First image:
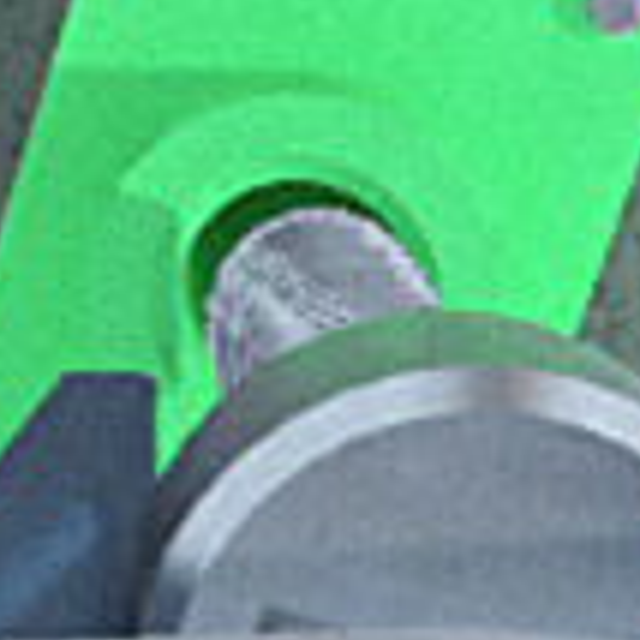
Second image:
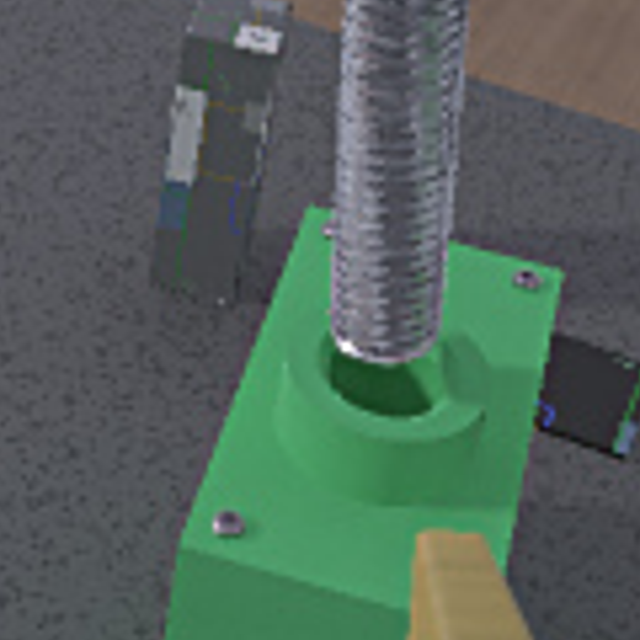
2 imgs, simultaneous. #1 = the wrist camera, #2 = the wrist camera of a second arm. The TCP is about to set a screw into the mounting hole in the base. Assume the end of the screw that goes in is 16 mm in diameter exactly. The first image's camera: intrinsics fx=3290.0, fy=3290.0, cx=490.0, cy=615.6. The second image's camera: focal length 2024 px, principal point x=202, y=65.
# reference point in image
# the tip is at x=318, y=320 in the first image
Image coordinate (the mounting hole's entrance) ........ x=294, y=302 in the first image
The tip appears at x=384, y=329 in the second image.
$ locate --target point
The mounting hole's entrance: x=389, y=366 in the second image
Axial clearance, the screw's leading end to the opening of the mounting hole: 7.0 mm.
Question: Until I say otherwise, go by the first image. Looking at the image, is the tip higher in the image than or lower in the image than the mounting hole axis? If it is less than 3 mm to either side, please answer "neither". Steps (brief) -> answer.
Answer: Tip at x=318, y=320, mounting hole at x=294, y=302
Gap along the axis ≈ 7.0 mm
Pushed straight in, it lands at x=321, y=302
Its miss has a component of 0.5 px up in the image
Scale that way ≈ 13.85 px/mm
Offset = 0.5 / 13.85 = 0.0 mm
=> neither
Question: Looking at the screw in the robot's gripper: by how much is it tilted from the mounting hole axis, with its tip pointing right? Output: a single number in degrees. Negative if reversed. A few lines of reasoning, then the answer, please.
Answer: Tip at x=318, y=320
50 mm back along its center line: x=391, y=501
If it were straight, that would be at x=289, y=495
The difference has a component of 101.3 px right
At about 18.27 px/mm, that's 101.3 / 18.27 = 5.5 mm
Its rear end leans asin(5.5 / 50) = 6° that way, so its tip points left
=> -6
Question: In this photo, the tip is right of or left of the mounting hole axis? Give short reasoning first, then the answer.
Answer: Tip at x=318, y=320, mounting hole at x=294, y=302
Gap along the axis ≈ 7.0 mm
Pushed straight in, it lands at x=321, y=302
Its miss has a component of 26.6 px right
Scale that way ≈ 14.03 px/mm
Offset = 26.6 / 14.03 = 1.9 mm
=> Right
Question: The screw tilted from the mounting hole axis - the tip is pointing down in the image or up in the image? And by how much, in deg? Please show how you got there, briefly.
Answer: Tip at x=318, y=320
50 mm back along its center line: x=391, y=501
If it were straight, that would be at x=289, y=495
The difference has a component of 7.9 px down in the image
At about 17.73 px/mm, that's 7.9 / 17.73 = 0.4 mm
Its rear end leans asin(0.4 / 50) = 0° that way
=> 0 degrees
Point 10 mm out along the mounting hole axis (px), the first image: x=289, y=329
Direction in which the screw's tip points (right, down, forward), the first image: [-0.13, -0.28, 0.95]
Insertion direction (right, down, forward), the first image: [-0.02, -0.28, 0.96]
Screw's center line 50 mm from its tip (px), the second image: x=405, y=32
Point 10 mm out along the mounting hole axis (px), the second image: x=401, y=313
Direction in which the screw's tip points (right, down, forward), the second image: [0.00, 0.83, 0.56]
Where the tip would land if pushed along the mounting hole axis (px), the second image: x=376, y=365
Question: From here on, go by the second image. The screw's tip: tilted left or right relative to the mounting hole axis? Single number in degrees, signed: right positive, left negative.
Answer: 6
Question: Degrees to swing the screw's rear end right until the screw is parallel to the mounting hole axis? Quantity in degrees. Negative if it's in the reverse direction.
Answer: 6
